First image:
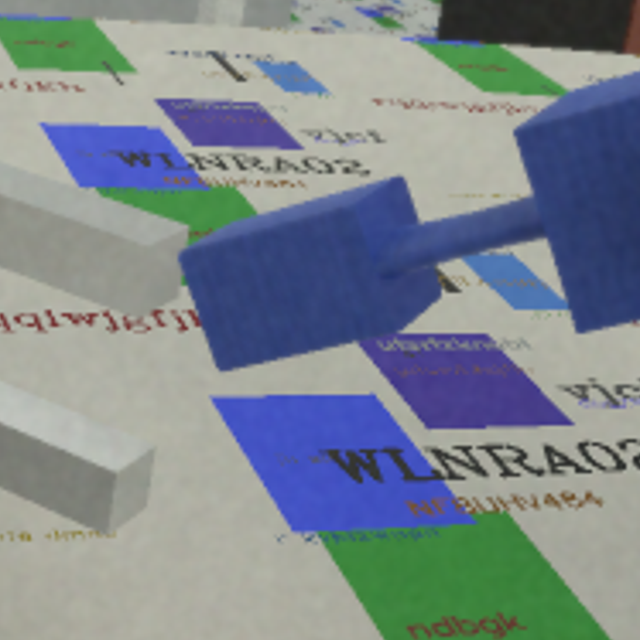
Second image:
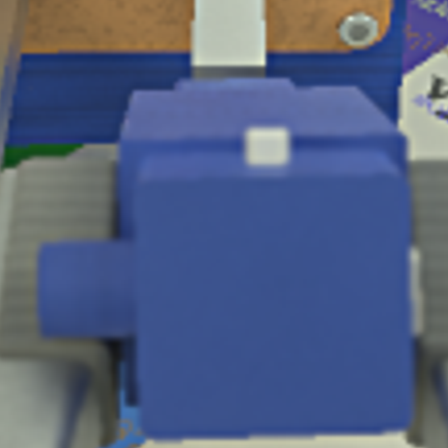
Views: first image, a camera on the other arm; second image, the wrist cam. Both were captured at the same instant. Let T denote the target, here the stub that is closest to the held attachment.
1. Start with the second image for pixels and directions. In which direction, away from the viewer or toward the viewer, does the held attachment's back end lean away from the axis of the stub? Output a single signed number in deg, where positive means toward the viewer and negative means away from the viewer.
31.2

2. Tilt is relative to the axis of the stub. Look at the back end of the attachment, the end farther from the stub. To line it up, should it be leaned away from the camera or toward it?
Away

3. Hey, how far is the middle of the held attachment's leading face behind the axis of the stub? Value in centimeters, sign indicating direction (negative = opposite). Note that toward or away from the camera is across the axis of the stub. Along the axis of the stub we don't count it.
0.05

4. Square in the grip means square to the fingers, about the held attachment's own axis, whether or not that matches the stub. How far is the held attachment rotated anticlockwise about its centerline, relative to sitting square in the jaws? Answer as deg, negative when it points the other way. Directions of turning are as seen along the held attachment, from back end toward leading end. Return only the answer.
1.0

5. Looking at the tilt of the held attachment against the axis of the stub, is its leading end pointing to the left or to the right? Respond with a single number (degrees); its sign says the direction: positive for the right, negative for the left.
-1.7

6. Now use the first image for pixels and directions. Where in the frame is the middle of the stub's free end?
[164, 272]

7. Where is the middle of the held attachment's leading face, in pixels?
[225, 296]

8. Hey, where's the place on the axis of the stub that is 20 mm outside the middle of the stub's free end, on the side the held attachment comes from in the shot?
[320, 328]

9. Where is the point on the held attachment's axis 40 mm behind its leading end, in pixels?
[554, 211]

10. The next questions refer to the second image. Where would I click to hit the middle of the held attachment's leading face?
[234, 136]

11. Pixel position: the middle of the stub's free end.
[229, 94]

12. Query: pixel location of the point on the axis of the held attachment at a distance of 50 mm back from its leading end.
[251, 209]

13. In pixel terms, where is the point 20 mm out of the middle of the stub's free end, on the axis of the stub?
[228, 199]

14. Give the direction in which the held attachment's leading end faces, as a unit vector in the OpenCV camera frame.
[-0.05, -0.11, 0.99]

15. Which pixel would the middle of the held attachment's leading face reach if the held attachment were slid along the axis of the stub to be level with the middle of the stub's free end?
[234, 98]

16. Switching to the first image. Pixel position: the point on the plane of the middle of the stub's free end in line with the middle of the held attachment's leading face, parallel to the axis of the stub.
[166, 274]

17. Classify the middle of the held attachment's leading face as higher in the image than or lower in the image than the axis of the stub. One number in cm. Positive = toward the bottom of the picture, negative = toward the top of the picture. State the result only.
0.02

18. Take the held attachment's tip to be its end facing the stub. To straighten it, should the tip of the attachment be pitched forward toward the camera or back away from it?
The tip should be pitched forward toward the camera.

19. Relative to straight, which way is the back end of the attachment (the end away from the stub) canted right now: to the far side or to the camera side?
Camera side
